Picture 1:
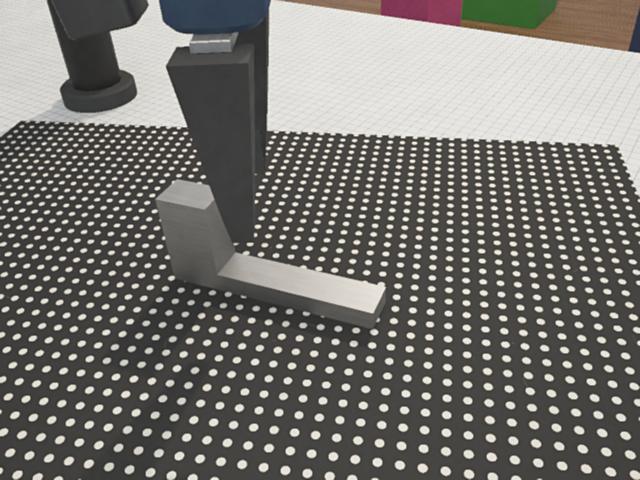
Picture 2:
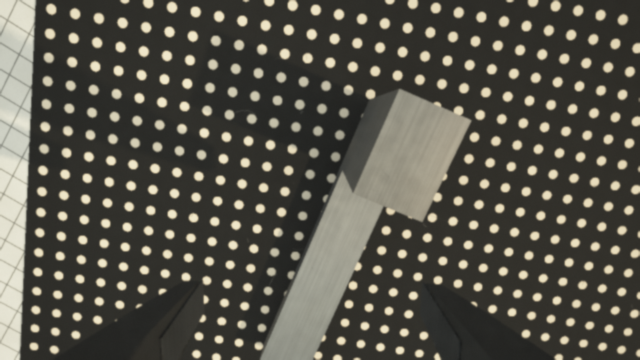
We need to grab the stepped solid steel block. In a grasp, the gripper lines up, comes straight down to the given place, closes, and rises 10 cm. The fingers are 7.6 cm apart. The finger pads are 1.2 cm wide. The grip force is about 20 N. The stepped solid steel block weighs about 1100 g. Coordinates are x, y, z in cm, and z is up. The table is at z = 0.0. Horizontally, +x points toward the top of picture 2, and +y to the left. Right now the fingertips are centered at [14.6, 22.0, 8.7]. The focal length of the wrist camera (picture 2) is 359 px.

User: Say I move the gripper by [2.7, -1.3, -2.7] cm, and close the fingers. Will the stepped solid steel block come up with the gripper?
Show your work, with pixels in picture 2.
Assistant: Open fingertips: [252, 201] and [436, 204]
Their height above the table: 5.9 cm
Way in: clear.
The fingers overlap it by 1.5 cm from their tips.
They meet a corner or a slope.
That's too steep for friction to hold.
Answer: No.

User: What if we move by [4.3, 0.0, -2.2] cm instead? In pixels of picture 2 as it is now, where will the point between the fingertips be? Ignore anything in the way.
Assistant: [313, 167]
